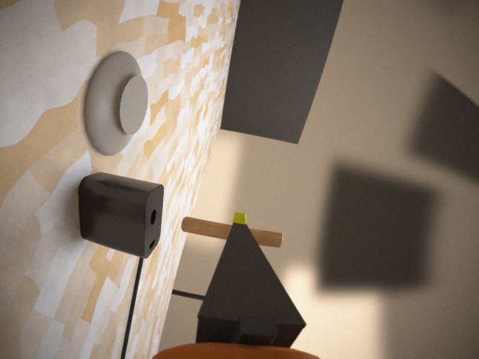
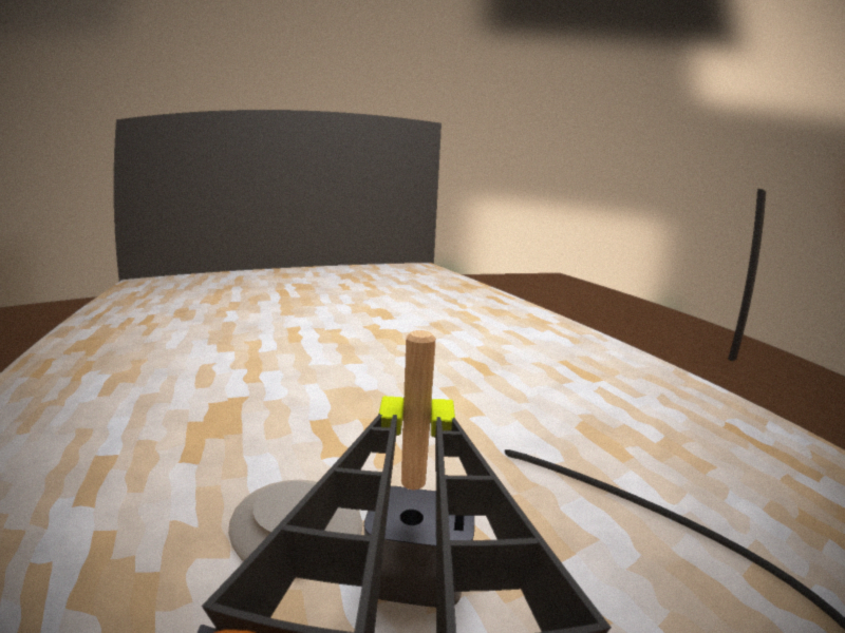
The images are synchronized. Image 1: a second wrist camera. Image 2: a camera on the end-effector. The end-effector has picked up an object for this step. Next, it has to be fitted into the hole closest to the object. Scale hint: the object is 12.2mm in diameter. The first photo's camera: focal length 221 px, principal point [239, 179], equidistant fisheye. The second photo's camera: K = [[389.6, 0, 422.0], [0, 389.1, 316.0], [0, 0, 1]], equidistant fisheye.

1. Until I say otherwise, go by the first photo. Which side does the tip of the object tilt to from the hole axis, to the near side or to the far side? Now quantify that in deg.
0°
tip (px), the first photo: [182, 223]
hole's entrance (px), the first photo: [153, 217]
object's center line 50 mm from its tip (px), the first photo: [245, 235]
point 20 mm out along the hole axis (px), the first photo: [177, 222]
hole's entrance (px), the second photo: [411, 517]
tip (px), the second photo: [413, 484]
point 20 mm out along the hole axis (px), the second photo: [412, 490]
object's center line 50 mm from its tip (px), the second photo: [417, 397]
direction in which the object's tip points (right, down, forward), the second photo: [-0.05, 0.95, 0.29]
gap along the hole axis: 0.024 m
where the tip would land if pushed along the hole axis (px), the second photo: [411, 517]
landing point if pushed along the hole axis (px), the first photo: [153, 217]
